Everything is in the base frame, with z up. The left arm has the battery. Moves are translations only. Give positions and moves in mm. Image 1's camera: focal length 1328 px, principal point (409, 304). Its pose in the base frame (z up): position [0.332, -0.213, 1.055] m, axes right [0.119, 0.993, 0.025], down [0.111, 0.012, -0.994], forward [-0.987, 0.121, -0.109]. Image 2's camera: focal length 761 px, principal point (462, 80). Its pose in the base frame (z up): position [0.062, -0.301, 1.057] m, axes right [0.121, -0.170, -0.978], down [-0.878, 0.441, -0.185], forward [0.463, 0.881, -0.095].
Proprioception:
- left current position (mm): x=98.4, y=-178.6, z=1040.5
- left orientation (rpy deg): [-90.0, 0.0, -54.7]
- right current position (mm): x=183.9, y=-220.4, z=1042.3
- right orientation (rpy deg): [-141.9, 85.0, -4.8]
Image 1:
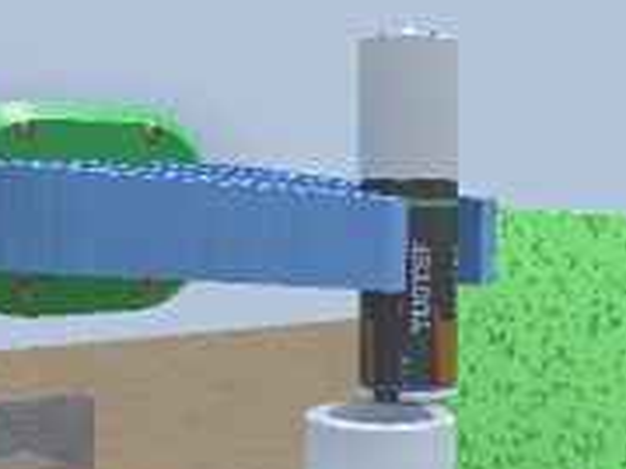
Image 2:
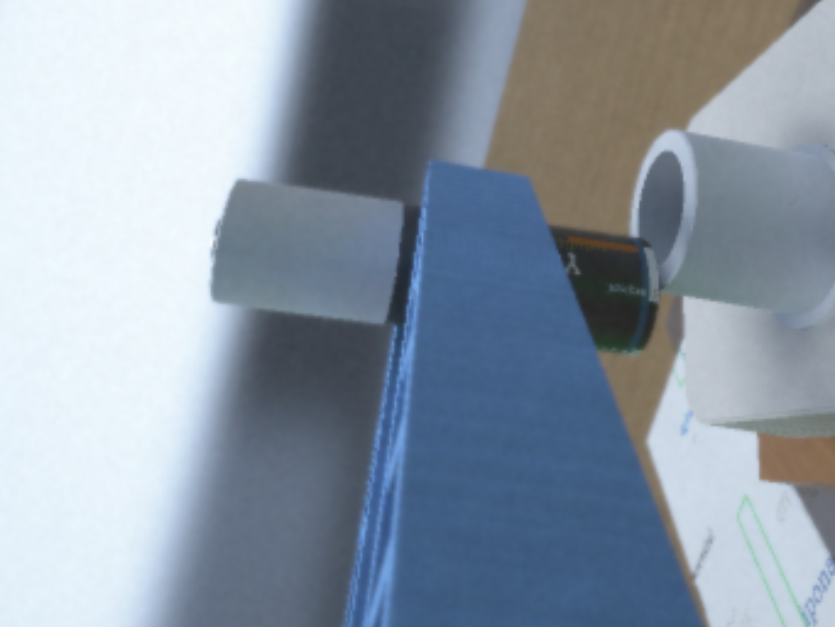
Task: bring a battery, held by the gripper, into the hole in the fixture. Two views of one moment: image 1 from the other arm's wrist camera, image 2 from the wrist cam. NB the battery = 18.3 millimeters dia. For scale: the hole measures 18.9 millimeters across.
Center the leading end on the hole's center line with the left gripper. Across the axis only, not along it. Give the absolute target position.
x=111.3, y=-184.8, z=1040.5
